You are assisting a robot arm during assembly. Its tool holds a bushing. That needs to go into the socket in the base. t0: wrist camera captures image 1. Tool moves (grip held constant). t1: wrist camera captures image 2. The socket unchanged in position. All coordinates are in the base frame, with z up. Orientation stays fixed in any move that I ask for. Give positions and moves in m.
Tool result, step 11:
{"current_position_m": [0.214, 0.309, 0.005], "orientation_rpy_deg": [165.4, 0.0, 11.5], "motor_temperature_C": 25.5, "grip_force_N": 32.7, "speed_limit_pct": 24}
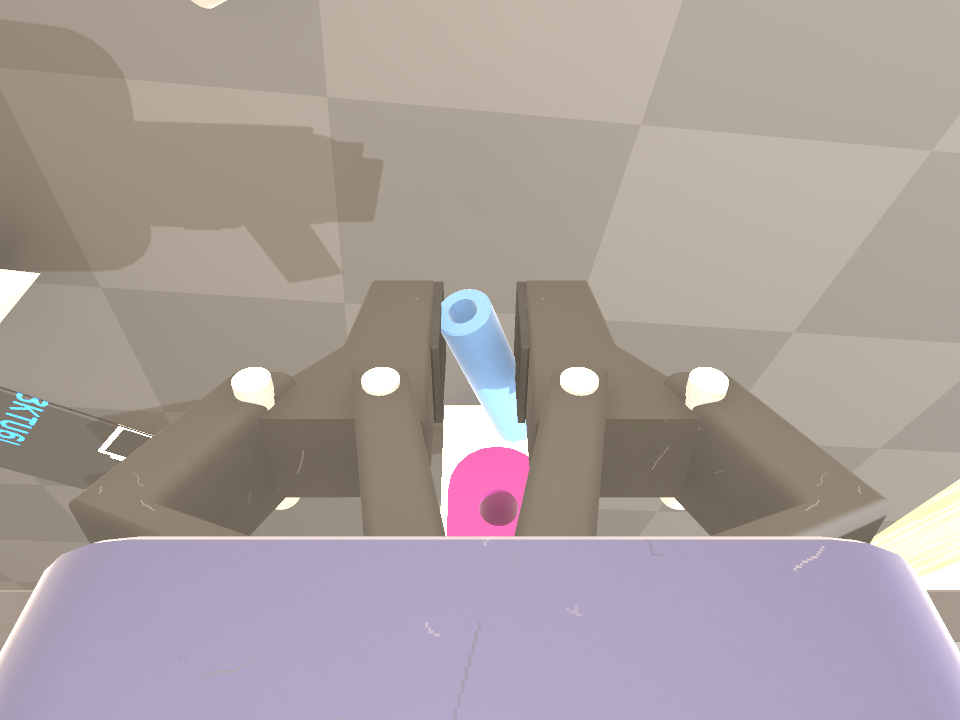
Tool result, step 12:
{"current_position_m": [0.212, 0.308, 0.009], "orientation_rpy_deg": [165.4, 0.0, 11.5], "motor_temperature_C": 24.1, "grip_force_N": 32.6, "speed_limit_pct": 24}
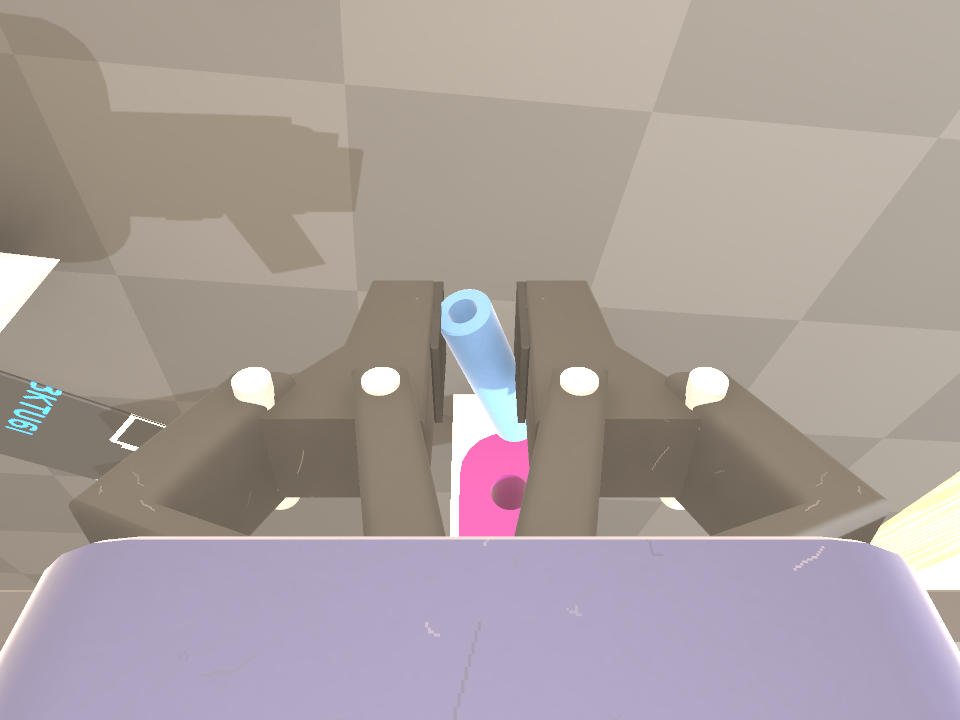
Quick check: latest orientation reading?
[165.4, 0.0, 11.5]
